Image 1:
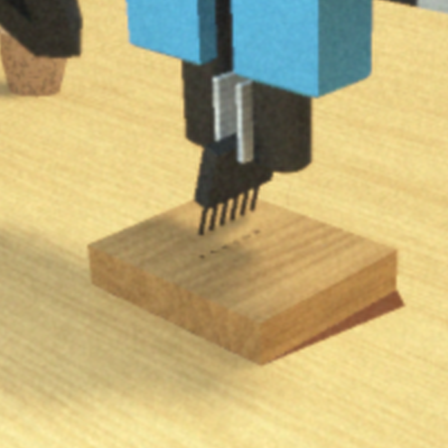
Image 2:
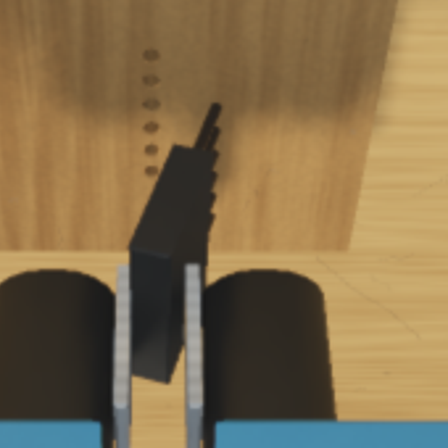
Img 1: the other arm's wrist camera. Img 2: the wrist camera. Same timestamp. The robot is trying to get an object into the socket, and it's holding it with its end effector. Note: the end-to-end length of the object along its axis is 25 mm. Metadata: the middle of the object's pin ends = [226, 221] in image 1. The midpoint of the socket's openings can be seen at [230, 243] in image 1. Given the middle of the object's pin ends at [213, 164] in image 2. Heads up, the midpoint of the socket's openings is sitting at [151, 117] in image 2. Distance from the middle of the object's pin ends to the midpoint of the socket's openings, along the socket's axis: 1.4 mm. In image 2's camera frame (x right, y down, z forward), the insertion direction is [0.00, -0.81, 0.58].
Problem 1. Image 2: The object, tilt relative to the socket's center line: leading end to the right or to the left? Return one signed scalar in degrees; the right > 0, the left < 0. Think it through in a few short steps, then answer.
Leading end at [213, 164]
20 mm back along its center line: [163, 287]
If it were straight, that would be at [218, 295]
The difference has a component of 54.9 px to the left
At about 9.22 px/mm, that's 54.9 / 9.22 = 6.0 mm
Its tail end leans asin(6.0 / 20) = 17° that way, so its leading end points to the right
Answer: 17
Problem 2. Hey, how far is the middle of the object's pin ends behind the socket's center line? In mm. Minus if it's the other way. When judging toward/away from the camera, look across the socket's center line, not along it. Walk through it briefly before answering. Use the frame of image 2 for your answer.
Image 2: leading end at [213, 164], socket at [151, 117]
Image 1: leading end at [226, 221], socket at [230, 243]
Let g be the gap along the axis, d the offset away from image 2's camera, and s the offset to the right in image 2
s ≈ 7.1 mm
In image 2 it looks 5.4 mm out along the axis: 0.68 g + 0.74 d - 0.03 s = 5.4
In image 1 it looks -0.7 mm across the axis (right is positive): 0.7 d - 0.72 s = -0.7
Solving: g = 1.4 mm, d = 6.3 mm
Answer: 6.3
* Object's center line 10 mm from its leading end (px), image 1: [233, 188]
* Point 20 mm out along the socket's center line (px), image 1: [227, 164]
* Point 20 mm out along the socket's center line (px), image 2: [150, 249]
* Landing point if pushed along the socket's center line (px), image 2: [212, 155]
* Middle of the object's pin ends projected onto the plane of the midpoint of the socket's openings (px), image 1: [226, 227]
